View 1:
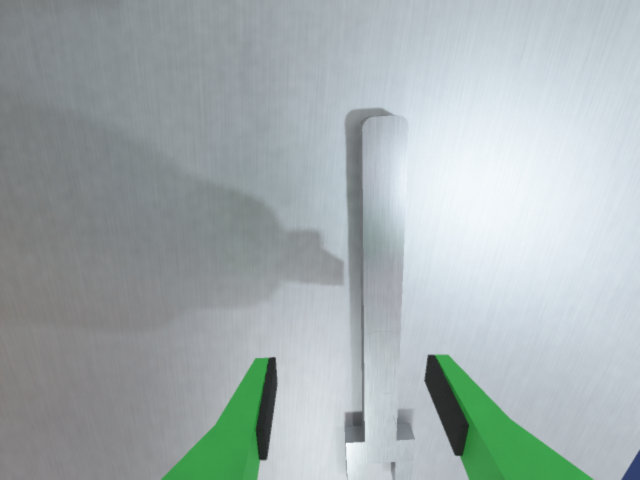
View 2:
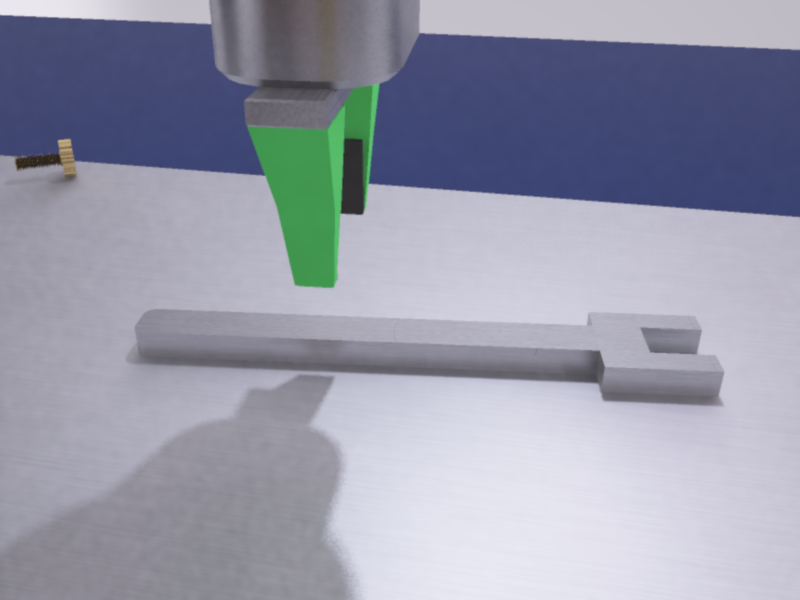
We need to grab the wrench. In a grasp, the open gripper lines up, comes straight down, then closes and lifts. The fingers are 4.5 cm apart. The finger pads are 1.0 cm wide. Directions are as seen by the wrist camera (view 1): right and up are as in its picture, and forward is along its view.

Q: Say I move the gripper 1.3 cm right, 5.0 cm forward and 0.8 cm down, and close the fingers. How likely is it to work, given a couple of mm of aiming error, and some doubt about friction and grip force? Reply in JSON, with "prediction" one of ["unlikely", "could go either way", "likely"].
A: {"prediction": "likely"}

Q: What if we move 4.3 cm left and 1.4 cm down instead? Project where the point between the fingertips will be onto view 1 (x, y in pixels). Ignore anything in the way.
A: (208, 414)

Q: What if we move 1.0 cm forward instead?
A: (348, 356)
